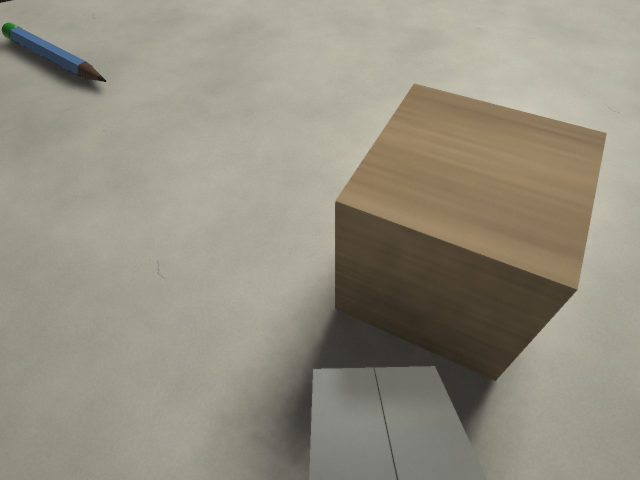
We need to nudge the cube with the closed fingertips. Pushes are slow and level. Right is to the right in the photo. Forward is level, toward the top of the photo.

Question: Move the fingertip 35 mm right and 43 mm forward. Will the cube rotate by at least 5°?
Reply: Yes

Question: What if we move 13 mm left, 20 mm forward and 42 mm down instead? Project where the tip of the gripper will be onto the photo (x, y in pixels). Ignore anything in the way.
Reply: (319, 380)

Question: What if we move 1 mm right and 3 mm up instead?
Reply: (379, 400)

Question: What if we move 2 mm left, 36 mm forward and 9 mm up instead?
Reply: (357, 252)

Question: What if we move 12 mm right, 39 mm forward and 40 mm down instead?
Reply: (390, 326)

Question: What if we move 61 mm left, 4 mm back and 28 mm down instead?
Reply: (149, 452)

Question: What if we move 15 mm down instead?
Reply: (368, 422)

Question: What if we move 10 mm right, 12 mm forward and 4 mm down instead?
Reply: (408, 361)

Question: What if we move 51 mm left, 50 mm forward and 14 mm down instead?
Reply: (203, 262)
